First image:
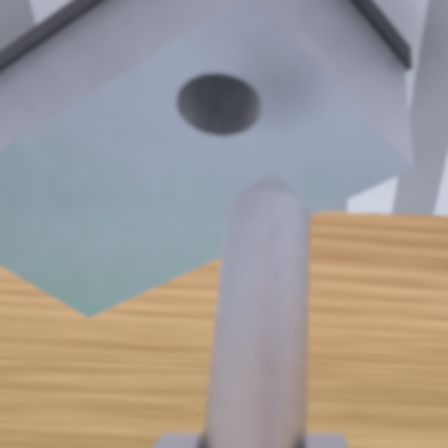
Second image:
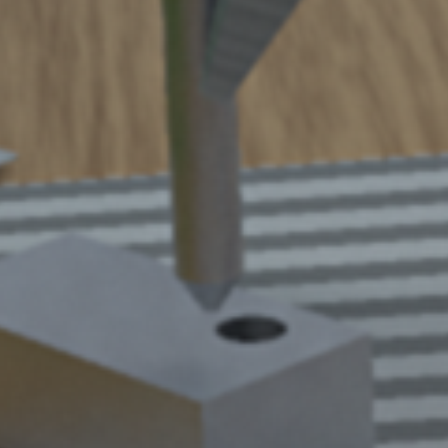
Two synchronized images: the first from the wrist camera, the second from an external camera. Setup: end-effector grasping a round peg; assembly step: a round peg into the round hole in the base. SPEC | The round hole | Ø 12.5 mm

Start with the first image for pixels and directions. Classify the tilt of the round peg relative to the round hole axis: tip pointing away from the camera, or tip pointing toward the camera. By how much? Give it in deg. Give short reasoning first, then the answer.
Tip at [270, 179]
30 mm back along its center line: [259, 358]
If it were straight, that would be at [259, 358]
The difference has a component of 0.0 px toward the camera
At about 4.11 px/mm, that's 0.0 / 4.11 = 0.0 mm
Its rear end leans asin(0.0 / 30) = 0° that way
=> 0°
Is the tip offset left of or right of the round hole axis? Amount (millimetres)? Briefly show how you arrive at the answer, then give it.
Tip at [270, 179], round hole at [219, 105]
Gap along the axis ≈ 7.5 mm
Pushed straight in, it lands at [272, 143]
Its miss has a component of 56.6 px right
Scale that way ≈ 6.68 px/mm
Offset = 56.6 / 6.68 = 8.5 mm
=> 8.5 mm right
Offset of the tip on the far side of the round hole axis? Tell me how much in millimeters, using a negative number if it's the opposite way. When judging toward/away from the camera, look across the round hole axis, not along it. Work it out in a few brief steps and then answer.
The first image: tip at [270, 179], round hole at [219, 105]
The second image: tip at [211, 309], round hole at [250, 329]
Let g be the gap along the axis, d the offset away from the first image's camera, and s the offset to the right in the first image
s ≈ 8.5 mm
In the first image it looks 9.8 mm out along the axis: 0.69 g + 0.73 d - 0.04 s = 9.8
In the second image it looks -6.6 mm across the axis (right is positive): -1.0 d + 0.03 s = -6.6
Solving: g = 7.4 mm, d = 6.9 mm
=> +6.9
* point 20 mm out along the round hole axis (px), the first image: [206, 209]
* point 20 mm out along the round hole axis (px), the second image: [246, 223]
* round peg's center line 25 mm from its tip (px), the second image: [204, 174]
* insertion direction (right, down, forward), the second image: [0.11, 0.95, 0.31]
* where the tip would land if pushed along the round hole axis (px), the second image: [212, 349]
